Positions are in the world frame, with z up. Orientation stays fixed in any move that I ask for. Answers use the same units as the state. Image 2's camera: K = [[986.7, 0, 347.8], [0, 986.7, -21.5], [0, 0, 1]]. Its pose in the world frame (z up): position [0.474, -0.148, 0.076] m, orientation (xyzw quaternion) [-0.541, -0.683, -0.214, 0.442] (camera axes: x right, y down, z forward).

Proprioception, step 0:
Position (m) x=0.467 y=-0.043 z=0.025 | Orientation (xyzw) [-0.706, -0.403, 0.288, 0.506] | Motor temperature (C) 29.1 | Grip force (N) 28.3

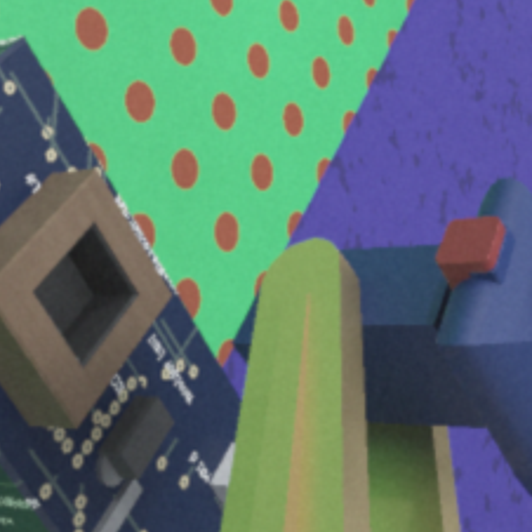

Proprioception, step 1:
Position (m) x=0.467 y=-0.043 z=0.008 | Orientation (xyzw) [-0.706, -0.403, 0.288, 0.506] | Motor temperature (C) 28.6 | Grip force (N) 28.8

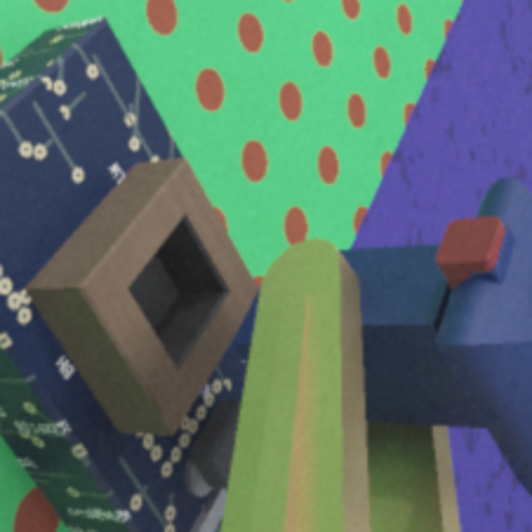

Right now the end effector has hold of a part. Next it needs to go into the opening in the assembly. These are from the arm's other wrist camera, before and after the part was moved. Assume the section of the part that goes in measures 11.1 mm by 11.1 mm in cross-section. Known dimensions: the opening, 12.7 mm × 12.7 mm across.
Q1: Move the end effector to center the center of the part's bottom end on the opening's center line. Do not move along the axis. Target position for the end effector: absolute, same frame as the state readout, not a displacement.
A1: x=0.462 y=-0.048 z=0.008

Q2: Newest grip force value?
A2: 28.8 N

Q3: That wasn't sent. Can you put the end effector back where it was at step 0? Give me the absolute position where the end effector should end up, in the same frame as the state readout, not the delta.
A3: x=0.467 y=-0.043 z=0.025
